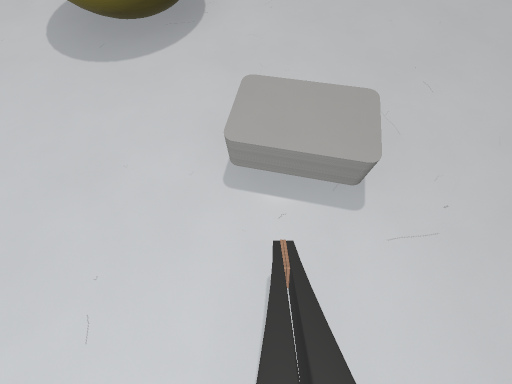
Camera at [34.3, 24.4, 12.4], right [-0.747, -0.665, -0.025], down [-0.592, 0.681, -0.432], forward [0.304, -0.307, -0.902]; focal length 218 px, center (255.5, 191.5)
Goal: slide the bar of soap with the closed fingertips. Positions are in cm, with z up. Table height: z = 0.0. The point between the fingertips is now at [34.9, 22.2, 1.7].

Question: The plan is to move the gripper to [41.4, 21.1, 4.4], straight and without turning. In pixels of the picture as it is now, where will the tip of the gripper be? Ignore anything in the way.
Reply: [196, 129]

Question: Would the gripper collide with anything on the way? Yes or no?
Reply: No
